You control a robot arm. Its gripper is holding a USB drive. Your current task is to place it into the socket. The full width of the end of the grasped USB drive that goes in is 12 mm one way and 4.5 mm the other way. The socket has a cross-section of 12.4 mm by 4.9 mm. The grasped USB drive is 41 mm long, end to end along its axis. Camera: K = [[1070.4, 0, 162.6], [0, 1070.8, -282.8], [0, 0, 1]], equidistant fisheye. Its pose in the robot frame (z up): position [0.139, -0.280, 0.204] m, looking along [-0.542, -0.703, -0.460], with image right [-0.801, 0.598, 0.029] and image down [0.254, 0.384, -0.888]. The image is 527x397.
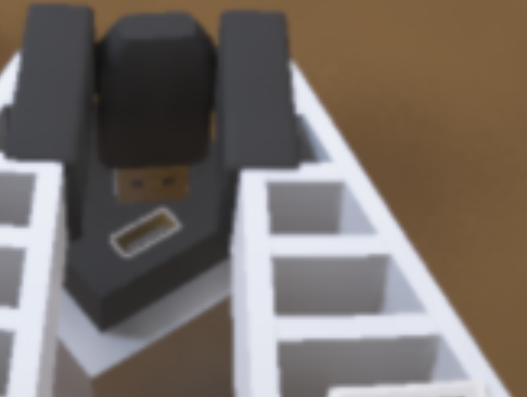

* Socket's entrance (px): (145, 232)
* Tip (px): (151, 192)
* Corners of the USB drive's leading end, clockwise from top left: (115, 184), (184, 179), (187, 199), (117, 204)
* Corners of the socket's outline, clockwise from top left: (111, 239), (163, 210), (178, 226), (126, 256)
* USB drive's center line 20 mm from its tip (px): (153, 117)
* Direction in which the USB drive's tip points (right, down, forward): [-0.03, 0.89, 0.46]
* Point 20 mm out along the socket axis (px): (147, 170)
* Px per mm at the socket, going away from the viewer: 4.1
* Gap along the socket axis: 24 mm
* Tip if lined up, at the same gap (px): (147, 157)
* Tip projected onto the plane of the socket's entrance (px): (148, 265)
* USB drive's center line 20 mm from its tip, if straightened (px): (153, 117)

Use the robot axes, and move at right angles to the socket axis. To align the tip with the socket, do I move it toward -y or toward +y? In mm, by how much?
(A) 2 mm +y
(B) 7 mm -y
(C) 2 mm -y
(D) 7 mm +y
B

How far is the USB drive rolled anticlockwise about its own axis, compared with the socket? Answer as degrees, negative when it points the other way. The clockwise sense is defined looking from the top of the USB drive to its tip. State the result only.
-30

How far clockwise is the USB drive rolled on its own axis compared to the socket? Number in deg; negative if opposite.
30

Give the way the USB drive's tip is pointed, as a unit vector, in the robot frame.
[0.00, 0.00, -1.00]

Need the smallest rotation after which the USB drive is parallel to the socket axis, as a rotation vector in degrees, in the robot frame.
[0, 0, 0]

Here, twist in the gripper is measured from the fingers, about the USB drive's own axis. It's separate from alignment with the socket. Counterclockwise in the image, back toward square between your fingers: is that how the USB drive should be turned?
No

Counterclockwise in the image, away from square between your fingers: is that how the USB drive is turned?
Yes

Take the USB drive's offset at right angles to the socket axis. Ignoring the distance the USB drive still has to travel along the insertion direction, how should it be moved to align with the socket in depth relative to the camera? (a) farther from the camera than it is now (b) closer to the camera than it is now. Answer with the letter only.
a

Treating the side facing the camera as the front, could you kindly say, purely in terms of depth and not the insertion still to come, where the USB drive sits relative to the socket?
In front of it

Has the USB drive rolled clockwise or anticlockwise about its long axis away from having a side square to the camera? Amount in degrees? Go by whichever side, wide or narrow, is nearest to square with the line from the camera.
8 degrees anticlockwise
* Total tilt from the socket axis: 0 degrees
